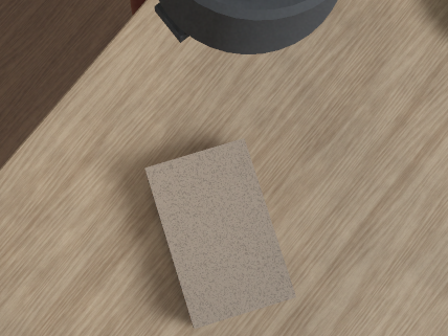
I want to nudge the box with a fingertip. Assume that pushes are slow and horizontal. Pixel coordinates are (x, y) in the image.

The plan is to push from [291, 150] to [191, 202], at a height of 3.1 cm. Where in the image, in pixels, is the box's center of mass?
[217, 233]

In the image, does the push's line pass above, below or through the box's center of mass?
Above it

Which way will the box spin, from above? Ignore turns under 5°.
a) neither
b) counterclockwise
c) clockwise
b
